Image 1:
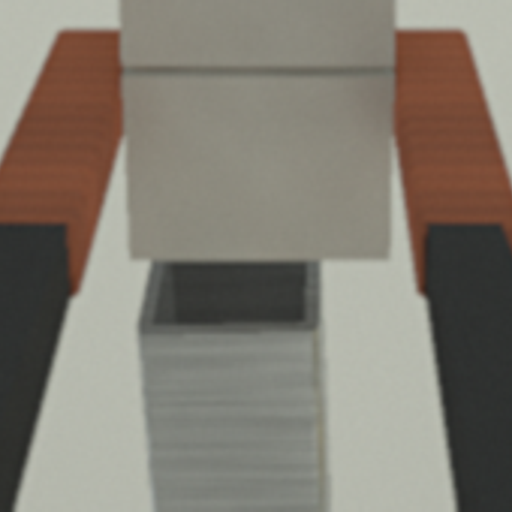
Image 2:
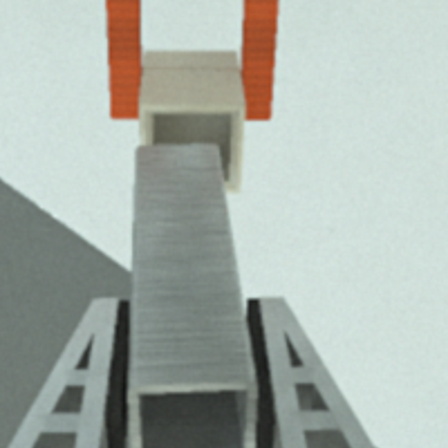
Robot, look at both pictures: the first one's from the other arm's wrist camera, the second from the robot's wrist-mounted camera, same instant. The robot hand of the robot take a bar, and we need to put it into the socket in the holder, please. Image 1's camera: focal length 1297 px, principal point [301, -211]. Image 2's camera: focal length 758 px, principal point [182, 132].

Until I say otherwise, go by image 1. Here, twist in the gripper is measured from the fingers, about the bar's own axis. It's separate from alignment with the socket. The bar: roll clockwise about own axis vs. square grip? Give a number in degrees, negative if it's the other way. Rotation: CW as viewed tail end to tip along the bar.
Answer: 0.0
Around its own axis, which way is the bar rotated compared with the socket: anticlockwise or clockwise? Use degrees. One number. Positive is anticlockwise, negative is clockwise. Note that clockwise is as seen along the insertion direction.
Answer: 1.1
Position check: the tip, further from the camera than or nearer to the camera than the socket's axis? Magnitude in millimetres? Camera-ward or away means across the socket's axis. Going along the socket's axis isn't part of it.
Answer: further, 1 mm
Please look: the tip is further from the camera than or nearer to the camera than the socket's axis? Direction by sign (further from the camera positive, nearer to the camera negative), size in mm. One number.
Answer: 1
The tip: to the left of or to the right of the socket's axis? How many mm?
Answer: left, 3 mm
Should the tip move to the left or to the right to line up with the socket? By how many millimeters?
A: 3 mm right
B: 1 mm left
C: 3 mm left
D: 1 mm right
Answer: A
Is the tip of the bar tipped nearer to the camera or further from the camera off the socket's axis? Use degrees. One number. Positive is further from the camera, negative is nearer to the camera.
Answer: 0.3
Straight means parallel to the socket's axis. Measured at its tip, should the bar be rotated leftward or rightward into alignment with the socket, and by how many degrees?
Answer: Rightward, 2.2°
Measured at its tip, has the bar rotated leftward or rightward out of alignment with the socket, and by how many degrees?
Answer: Leftward, 2.2°
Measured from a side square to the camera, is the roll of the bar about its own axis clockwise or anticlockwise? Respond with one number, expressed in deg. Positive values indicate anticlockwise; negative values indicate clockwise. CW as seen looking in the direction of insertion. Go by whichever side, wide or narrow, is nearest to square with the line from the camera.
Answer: 6.1
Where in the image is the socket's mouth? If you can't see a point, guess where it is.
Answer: [263, 190]
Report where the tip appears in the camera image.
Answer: [233, 276]
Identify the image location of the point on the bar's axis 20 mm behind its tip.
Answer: [242, 422]
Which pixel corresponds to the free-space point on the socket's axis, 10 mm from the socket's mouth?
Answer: [264, 268]
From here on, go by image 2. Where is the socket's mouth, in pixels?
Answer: [191, 150]
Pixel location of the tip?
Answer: [177, 180]
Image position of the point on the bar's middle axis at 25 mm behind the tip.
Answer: [181, 242]
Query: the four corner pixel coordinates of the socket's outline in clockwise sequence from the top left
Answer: [151, 115], [232, 115], [229, 184], [152, 184]
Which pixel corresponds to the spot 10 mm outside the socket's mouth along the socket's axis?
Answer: [191, 171]
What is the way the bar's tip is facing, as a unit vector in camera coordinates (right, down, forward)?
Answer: [-0.04, -0.48, 0.88]
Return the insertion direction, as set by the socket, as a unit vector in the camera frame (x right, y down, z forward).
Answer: [0.00, -0.49, 0.87]
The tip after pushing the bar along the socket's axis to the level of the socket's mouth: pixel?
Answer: [177, 155]
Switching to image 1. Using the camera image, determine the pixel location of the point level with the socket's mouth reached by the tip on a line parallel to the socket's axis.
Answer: [232, 184]
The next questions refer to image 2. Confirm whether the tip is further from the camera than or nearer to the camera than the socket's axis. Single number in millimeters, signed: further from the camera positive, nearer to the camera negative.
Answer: 1
